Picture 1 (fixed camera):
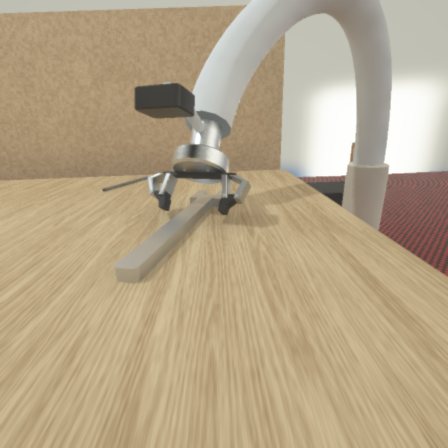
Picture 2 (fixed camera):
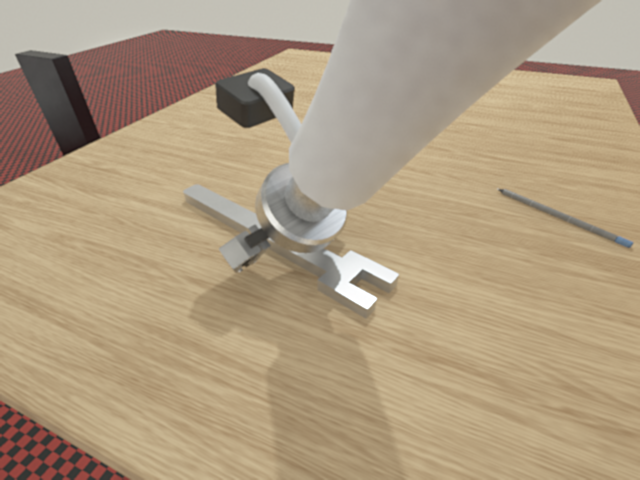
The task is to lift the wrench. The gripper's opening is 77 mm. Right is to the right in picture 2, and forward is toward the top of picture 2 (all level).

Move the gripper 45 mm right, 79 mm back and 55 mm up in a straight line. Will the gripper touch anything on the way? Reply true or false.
false
